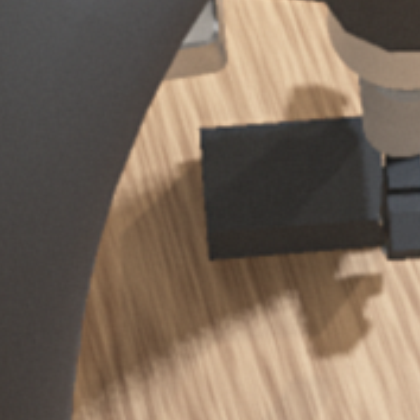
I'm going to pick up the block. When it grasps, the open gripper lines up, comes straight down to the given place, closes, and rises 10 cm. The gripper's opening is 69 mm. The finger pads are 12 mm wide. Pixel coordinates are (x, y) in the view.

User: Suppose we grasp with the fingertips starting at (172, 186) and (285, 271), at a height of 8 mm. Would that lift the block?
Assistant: No.
